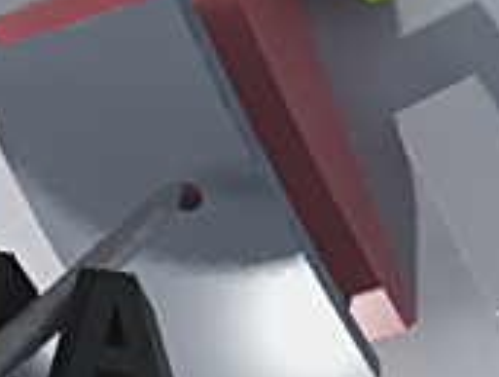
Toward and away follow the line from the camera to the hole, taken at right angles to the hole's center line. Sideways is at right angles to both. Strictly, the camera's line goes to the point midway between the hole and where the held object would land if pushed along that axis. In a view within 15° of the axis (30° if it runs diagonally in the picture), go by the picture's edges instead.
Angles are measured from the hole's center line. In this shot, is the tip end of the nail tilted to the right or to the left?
It's tilted to the right.
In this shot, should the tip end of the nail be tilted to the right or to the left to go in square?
It should be tilted to the left.
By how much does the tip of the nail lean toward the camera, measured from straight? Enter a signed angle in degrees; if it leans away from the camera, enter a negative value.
12°
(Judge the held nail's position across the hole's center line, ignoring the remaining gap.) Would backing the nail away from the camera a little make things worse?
No
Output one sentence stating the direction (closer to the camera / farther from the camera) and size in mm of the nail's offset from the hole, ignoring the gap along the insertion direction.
The nail is 2.3 mm closer to the camera.
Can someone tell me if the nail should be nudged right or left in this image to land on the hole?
It should be nudged right.
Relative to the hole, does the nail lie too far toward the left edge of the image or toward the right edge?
It lies too far toward the left edge.
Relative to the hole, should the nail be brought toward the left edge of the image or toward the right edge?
It should be brought toward the right edge.
